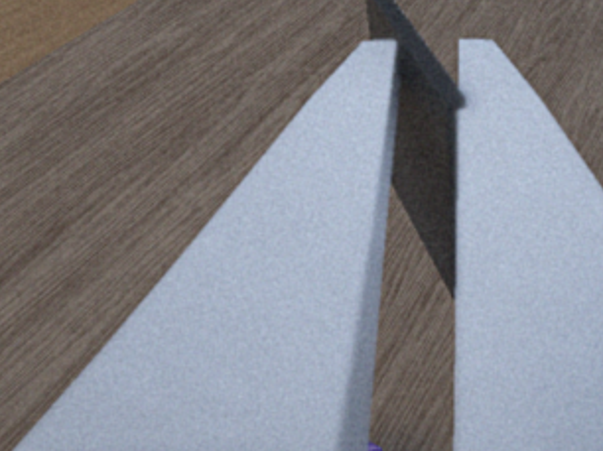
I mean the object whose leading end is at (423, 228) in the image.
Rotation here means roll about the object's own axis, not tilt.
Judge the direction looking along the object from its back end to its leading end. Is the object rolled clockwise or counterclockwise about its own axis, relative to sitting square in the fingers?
Counterclockwise
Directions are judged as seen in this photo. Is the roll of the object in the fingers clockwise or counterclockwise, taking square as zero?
Counterclockwise
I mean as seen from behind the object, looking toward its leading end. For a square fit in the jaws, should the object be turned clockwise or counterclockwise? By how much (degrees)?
Clockwise, 25 deg
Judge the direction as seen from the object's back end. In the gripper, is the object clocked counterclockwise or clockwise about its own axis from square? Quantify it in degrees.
Counterclockwise, 25 deg
